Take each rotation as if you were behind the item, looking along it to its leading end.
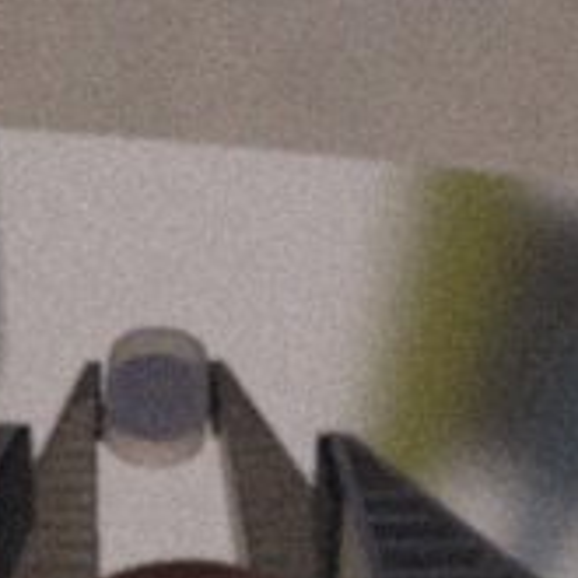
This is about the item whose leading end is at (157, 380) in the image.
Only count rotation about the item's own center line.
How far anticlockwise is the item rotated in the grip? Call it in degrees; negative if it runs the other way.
5.8
